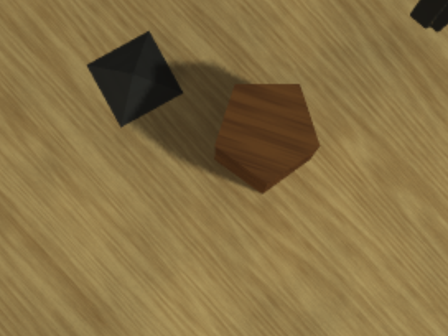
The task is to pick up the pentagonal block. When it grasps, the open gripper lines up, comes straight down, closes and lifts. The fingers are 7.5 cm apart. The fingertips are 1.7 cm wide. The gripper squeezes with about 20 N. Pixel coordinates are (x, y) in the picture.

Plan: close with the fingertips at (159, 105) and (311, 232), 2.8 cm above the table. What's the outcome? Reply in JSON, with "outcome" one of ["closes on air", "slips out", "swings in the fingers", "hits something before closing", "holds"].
{"outcome": "holds"}
